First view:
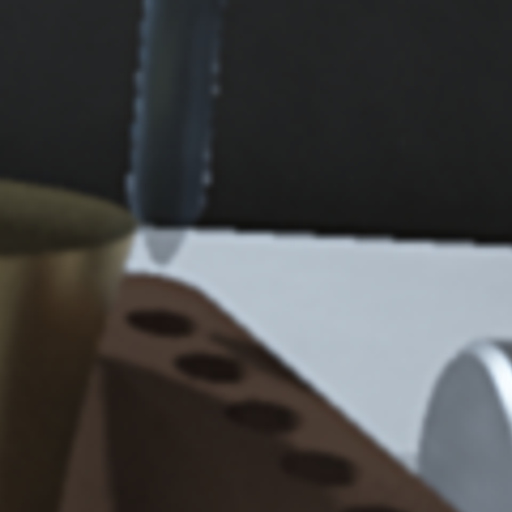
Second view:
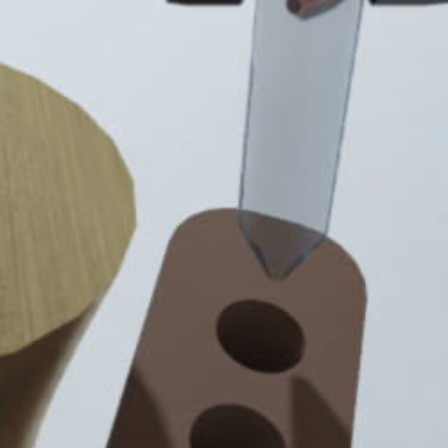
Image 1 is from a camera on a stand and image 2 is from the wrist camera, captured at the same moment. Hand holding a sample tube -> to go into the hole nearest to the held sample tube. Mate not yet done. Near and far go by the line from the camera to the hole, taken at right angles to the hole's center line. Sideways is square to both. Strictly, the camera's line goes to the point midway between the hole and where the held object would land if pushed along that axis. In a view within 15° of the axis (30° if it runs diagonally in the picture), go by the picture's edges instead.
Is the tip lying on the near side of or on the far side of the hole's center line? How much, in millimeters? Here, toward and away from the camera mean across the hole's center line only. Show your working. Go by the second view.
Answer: The second view: tip at [276, 272], hole at [260, 335]
The first view: tip at [160, 262], hole at [163, 323]
Let g be the gap along the axis, d the offset away from the second view's camera, and s the offset to the right in the second view
s ≈ 0.0 mm
In the second view it looks 8.1 mm out along the axis: 0.64 g + 0.77 d = 8.1
In the first view it looks 8.8 mm out along the axis: 0.94 g + 0.32 d + 0.15 s = 8.8
Solving: g = 8.1 mm, d = 3.8 mm
=> 3.8 mm to the far side

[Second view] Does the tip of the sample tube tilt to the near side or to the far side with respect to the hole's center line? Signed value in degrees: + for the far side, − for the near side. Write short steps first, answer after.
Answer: If it were straight, the sample tube would be seen about 42° from end-on
It's seen about 40° from end-on
Its tail end leans 42 - 40 = 2° to the near side, so its tip points to the far side
=> 2

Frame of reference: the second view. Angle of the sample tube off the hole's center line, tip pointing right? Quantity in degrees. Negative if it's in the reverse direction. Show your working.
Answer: Tip at [276, 272]
30 mm back along its center line: [297, 97]
If it were straight, that would be at [319, 95]
The difference has a component of 21.4 px left
At about 9.32 px/mm, that's 21.4 / 9.32 = 2.3 mm
Its tail end leans asin(2.3 / 30) = 4° that way, so its tip points right
=> 4

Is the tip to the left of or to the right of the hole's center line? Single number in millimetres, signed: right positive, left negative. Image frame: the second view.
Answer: 0.0
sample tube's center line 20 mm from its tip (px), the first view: [172, 135]
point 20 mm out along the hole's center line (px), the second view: [286, 229]
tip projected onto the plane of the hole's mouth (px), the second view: [266, 313]
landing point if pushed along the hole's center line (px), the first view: [153, 313]

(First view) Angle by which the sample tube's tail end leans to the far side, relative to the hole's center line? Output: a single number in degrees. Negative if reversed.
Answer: -4
